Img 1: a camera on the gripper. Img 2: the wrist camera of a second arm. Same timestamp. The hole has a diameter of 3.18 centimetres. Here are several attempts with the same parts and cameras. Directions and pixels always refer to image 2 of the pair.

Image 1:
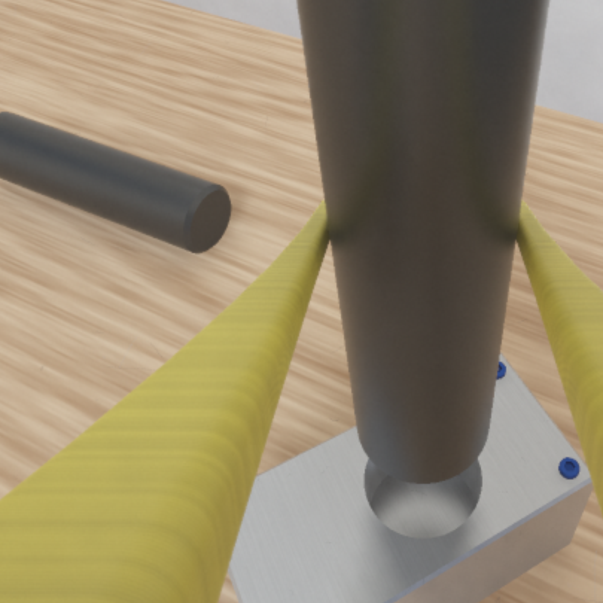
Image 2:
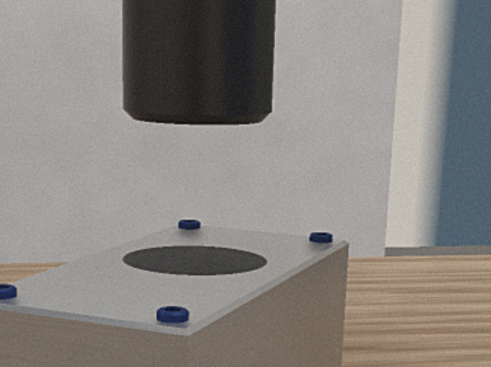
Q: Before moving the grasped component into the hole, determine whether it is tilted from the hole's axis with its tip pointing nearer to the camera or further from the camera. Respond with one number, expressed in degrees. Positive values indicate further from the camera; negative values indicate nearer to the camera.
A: 0.0

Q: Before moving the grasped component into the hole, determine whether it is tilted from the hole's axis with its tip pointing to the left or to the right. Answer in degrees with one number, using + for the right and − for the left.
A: 0.0

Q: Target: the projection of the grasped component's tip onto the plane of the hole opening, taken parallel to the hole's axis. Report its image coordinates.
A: (194, 259)

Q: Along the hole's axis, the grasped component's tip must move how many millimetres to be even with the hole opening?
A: 30 mm

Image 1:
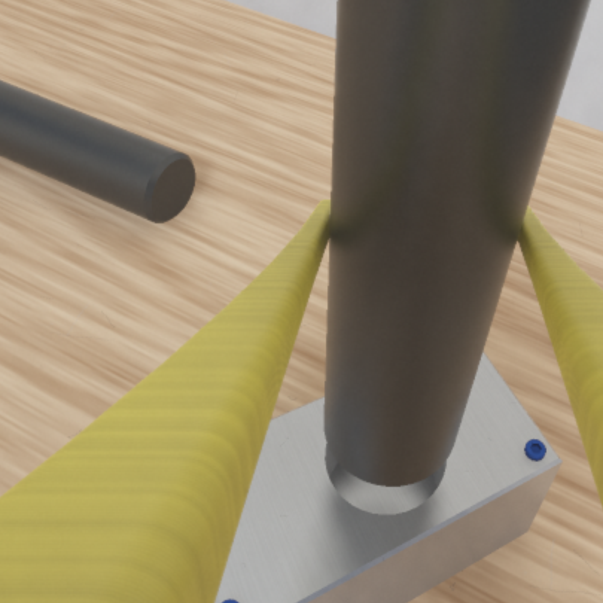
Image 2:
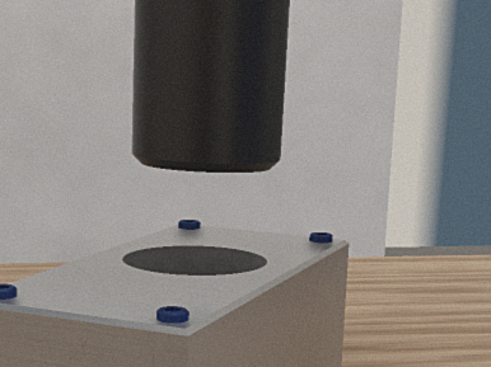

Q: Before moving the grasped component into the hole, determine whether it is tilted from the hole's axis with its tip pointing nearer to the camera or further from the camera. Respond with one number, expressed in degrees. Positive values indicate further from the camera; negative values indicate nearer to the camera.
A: -1.3

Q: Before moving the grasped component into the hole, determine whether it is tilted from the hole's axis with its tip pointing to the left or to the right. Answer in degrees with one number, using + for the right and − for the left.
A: -1.2

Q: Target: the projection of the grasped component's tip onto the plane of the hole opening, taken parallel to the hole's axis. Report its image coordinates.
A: (204, 262)

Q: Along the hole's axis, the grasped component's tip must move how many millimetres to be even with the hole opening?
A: 21 mm

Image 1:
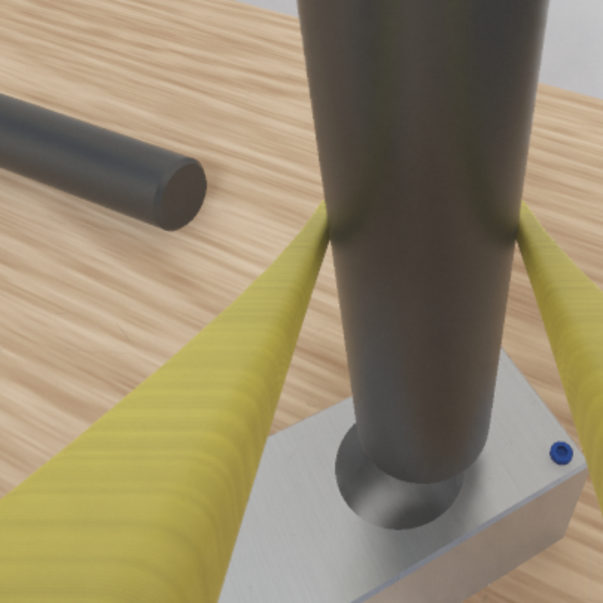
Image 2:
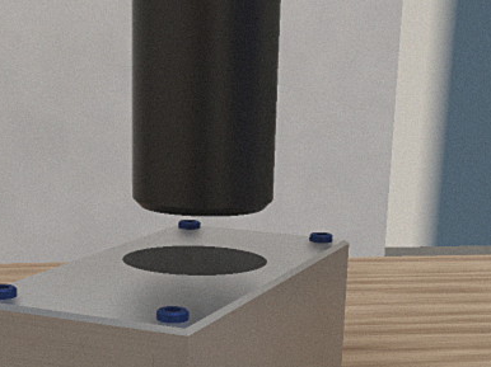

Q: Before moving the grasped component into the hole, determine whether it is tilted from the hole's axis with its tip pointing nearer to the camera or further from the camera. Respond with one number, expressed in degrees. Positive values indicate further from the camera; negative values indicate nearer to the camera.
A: 0.0

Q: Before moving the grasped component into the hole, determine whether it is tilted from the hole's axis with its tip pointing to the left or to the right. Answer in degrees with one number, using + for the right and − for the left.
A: 0.0

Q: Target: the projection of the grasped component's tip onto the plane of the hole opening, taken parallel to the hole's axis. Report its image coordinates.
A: (201, 253)

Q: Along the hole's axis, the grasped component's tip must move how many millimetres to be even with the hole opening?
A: 11 mm

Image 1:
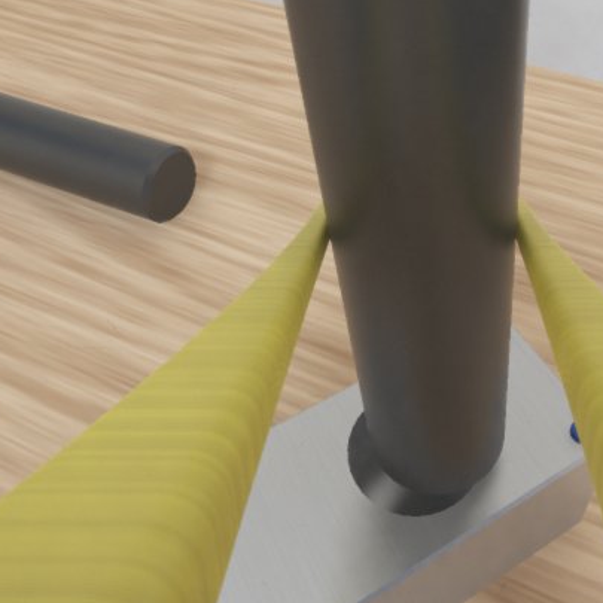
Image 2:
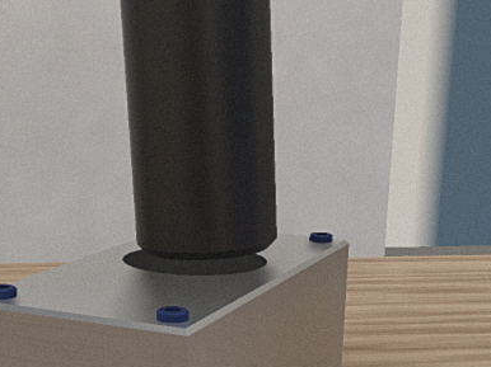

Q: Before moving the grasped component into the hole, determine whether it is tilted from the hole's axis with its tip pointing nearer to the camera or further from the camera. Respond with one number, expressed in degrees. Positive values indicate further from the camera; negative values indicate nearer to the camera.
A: -0.7

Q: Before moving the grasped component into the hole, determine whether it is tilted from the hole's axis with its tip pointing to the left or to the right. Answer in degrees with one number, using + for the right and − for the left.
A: +3.9

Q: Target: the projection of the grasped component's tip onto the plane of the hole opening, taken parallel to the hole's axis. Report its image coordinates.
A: (207, 255)

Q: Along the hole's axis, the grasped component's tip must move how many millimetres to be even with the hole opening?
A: 2 mm

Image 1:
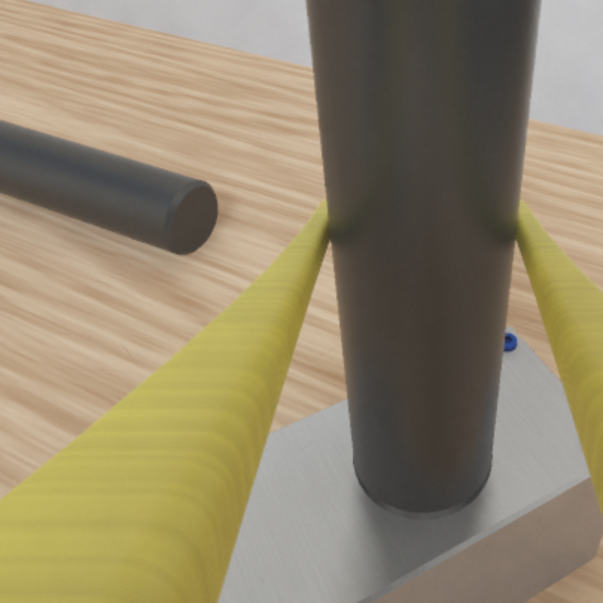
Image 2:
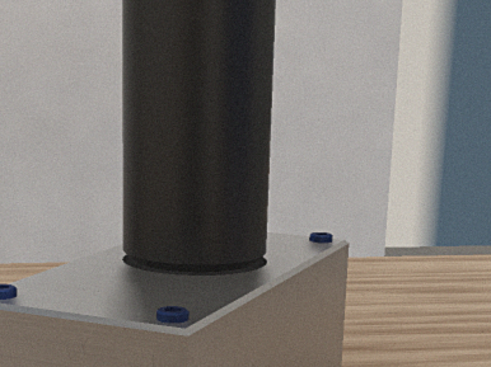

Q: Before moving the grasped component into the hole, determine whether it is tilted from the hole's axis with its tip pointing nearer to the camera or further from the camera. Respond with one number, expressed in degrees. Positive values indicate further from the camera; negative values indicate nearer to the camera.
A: -0.1

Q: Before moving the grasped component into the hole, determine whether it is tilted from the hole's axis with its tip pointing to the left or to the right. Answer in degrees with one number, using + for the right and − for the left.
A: -0.1

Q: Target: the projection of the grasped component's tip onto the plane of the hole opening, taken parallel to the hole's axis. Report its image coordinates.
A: (194, 259)

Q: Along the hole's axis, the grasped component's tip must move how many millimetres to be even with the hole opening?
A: 0 mm

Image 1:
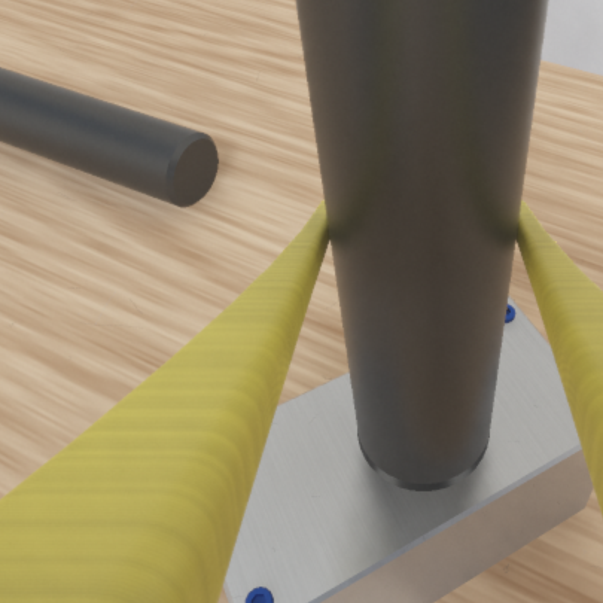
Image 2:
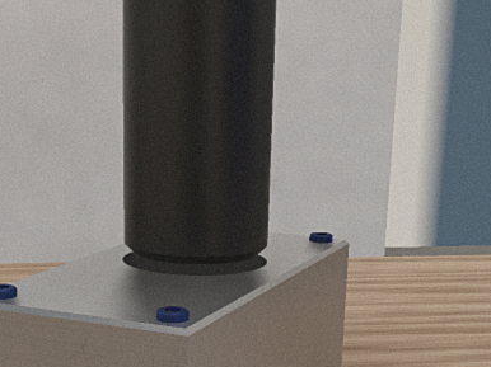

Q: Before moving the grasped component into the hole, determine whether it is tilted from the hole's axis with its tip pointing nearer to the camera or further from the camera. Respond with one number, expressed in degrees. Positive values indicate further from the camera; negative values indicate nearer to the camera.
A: +0.1

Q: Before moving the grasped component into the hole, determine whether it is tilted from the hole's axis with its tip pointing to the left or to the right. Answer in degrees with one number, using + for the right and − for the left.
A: +0.1

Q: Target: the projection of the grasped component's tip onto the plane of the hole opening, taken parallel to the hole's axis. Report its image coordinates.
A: (195, 259)

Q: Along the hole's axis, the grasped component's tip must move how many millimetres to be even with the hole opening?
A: 2 mm
